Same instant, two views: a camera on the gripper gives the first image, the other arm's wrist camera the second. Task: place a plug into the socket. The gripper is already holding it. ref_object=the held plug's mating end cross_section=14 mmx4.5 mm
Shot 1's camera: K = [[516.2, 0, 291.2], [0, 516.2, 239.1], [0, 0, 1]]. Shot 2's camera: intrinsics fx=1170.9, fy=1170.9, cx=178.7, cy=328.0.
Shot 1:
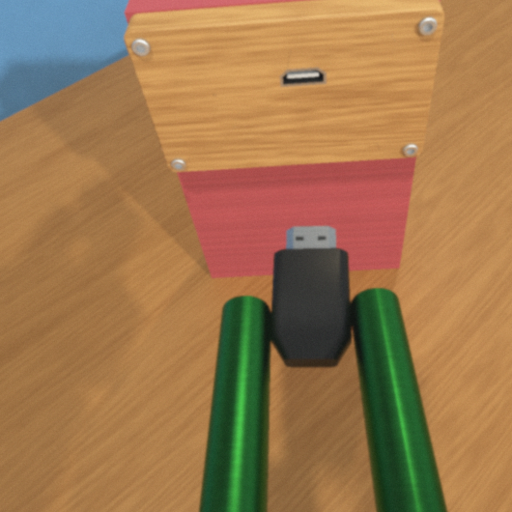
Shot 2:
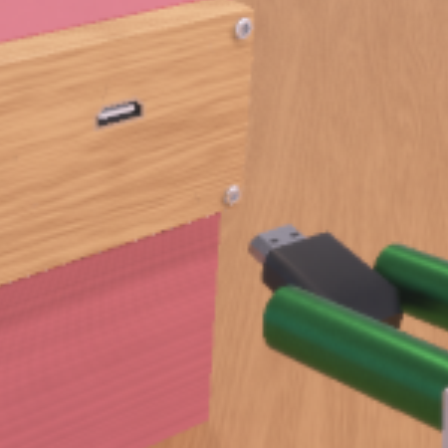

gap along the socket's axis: 63.9 mm
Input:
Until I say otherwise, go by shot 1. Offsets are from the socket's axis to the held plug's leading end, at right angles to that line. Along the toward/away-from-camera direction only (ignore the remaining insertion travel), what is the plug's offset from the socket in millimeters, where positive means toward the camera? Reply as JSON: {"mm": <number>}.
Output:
{"mm": -8.3}
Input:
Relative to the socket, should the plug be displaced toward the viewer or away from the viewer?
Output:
Toward the viewer
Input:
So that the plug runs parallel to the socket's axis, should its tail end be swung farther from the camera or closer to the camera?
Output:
closer
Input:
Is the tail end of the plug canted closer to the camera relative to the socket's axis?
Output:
no
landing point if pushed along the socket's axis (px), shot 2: (119, 141)
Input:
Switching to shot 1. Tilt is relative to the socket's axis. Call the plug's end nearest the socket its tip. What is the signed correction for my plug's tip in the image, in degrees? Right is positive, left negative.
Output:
-2°
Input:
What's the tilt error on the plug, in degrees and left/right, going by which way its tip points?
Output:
2° right
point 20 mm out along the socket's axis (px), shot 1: (304, 111)
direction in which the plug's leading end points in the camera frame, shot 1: [0.02, -0.85, 0.53]
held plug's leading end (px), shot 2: (271, 236)
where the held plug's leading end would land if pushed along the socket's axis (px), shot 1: (304, 96)
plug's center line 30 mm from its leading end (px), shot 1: (311, 328)
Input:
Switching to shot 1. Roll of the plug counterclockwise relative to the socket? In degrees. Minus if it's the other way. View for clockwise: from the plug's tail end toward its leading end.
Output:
0
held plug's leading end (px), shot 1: (311, 229)
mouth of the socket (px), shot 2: (119, 113)
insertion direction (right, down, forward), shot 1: [-0.01, -0.77, 0.64]
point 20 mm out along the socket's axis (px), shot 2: (163, 139)
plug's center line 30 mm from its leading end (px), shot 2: (352, 307)
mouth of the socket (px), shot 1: (303, 77)
